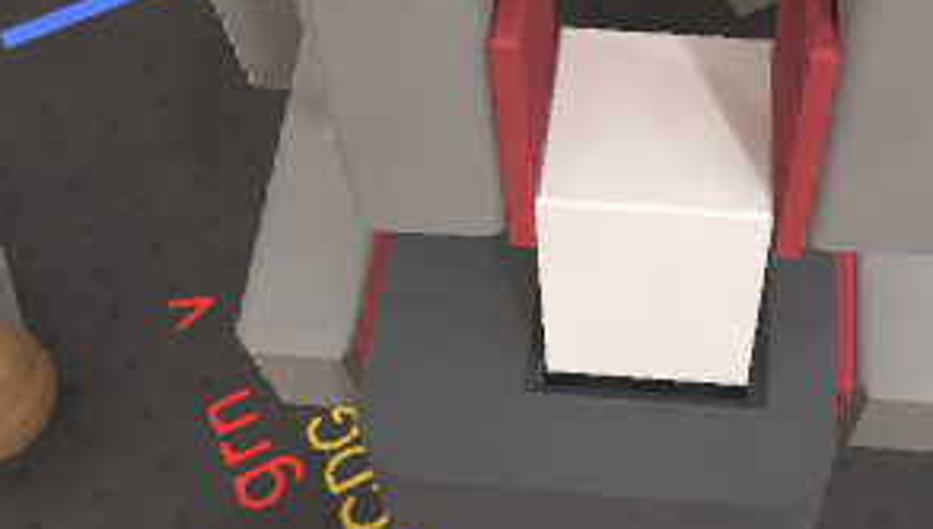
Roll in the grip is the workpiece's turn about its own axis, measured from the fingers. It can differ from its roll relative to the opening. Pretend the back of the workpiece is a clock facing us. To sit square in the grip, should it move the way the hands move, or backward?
It should move backward, 1.7°.
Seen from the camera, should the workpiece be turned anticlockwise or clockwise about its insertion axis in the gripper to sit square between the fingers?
Anticlockwise
